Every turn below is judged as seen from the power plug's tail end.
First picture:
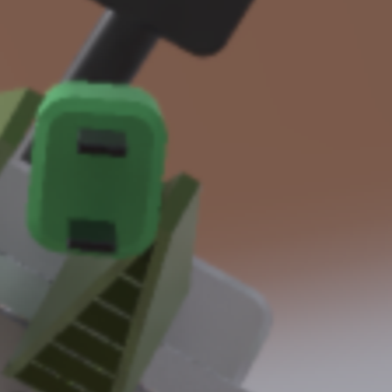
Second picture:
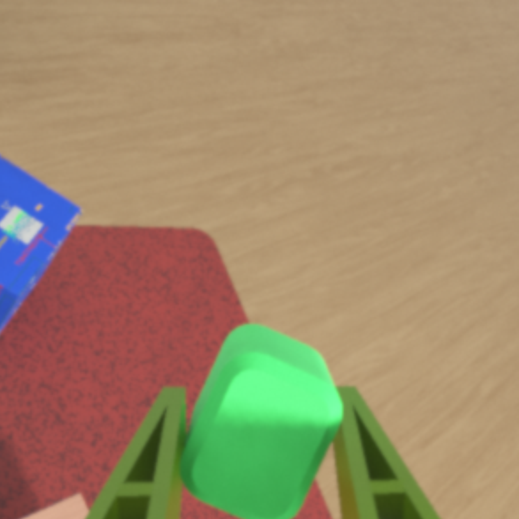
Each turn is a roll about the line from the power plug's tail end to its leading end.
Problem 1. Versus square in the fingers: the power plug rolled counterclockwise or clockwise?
Clockwise
